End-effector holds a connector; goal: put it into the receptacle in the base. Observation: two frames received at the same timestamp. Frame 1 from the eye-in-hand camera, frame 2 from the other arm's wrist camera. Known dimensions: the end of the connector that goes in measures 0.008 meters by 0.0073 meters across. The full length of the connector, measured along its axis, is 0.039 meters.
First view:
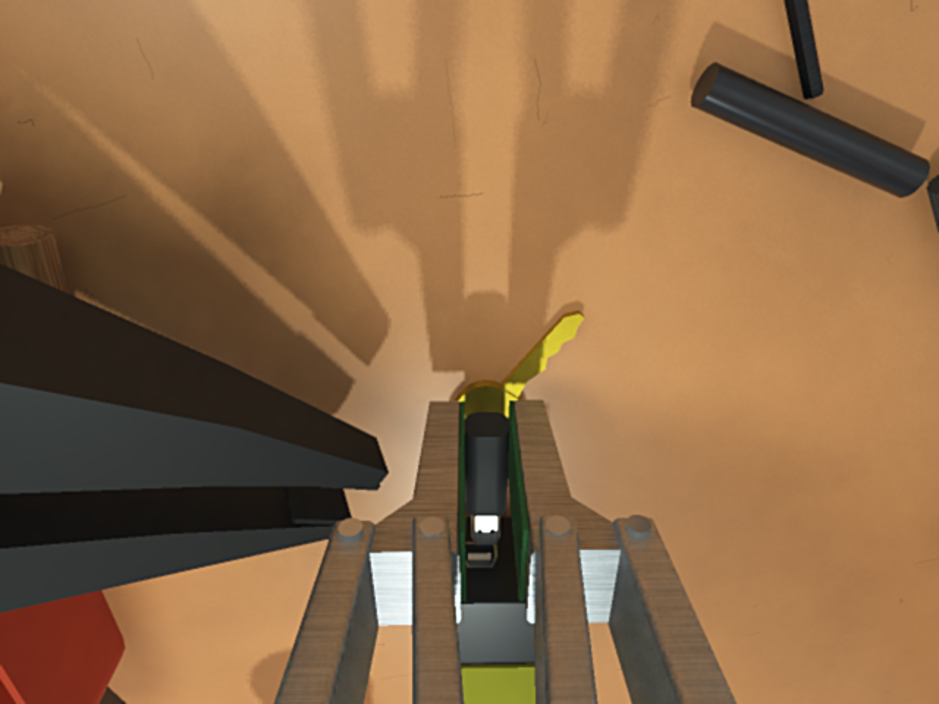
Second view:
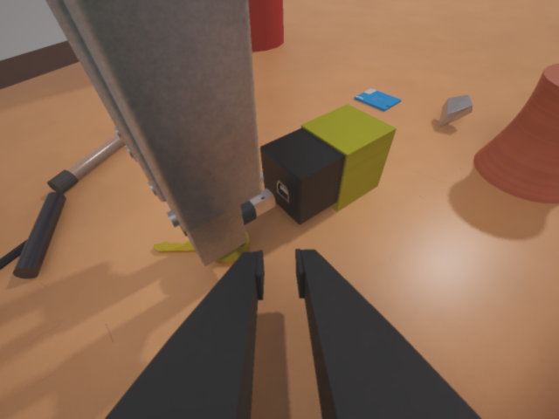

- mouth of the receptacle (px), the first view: (479, 554)
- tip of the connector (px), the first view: (485, 535)
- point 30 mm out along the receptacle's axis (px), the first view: (480, 474)
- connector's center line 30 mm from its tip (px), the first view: (486, 452)
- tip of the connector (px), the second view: (270, 196)
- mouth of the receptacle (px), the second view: (282, 190)
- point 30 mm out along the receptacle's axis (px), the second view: (230, 219)
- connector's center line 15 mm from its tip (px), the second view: (245, 210)
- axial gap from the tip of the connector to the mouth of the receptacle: 6.2 mm
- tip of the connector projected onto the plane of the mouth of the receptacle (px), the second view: (280, 190)
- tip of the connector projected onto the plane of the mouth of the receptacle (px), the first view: (485, 550)

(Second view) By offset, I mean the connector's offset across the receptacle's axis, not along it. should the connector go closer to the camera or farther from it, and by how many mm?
closer to the camera, 2.1 mm

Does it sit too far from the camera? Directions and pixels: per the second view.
Yes.

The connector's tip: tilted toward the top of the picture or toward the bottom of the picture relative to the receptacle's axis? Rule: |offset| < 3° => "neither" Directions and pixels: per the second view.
neither

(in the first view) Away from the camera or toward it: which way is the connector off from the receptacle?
away

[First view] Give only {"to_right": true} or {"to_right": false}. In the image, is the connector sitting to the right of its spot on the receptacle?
{"to_right": true}
